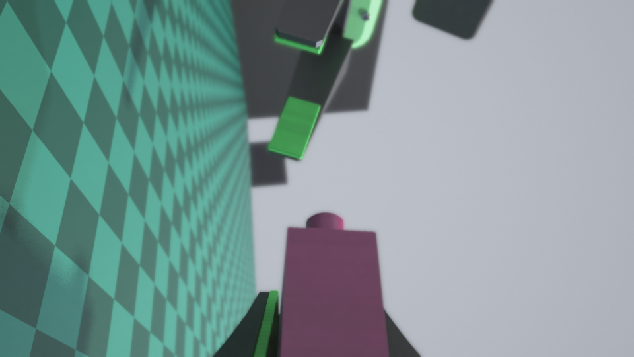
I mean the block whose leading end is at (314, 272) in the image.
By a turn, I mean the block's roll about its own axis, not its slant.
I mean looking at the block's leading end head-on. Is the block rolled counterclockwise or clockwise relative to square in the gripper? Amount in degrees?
counterclockwise, 6°
